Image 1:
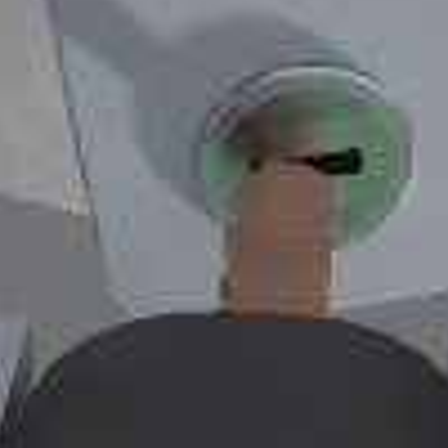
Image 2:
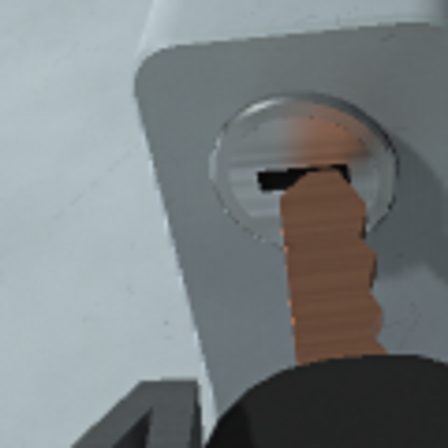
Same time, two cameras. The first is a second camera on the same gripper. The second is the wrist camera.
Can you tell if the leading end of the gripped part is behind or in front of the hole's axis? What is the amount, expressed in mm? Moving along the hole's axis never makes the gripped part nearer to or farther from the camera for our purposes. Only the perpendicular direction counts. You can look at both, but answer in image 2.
0 mm
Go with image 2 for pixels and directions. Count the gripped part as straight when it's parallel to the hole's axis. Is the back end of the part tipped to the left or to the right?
right
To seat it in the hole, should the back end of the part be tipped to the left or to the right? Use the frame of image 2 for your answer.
left
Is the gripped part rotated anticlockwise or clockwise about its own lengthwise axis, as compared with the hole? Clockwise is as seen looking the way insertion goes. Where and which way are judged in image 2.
clockwise
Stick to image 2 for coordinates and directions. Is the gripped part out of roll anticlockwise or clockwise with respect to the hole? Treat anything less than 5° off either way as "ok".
clockwise
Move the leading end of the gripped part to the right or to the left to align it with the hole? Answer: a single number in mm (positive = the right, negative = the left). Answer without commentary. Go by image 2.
-2
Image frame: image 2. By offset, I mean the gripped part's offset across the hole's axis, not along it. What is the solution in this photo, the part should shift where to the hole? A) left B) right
A
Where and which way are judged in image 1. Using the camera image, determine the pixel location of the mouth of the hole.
[307, 168]
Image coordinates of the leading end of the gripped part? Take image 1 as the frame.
[284, 174]
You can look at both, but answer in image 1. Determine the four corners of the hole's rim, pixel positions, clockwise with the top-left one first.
[250, 164], [360, 146], [363, 172], [254, 189]
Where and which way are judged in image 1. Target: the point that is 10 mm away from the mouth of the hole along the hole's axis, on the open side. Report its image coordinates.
[322, 234]
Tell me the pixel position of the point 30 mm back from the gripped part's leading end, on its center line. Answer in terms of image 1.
[251, 393]
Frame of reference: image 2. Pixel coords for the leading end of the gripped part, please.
[322, 179]
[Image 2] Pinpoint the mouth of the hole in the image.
[303, 177]
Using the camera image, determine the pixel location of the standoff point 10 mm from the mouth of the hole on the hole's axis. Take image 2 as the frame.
[294, 250]
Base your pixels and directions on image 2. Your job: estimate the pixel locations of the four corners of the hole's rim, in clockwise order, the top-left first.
[256, 171], [347, 163], [351, 184], [260, 191]
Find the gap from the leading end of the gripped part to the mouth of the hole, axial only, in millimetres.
0 mm
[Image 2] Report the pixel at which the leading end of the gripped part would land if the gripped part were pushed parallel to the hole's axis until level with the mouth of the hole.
[323, 176]
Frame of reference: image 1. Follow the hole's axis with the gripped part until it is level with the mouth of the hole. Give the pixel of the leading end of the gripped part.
[284, 171]
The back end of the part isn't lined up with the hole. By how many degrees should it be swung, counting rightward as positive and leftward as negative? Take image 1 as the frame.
+9°
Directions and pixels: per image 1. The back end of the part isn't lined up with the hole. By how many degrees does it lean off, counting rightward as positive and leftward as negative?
-9°
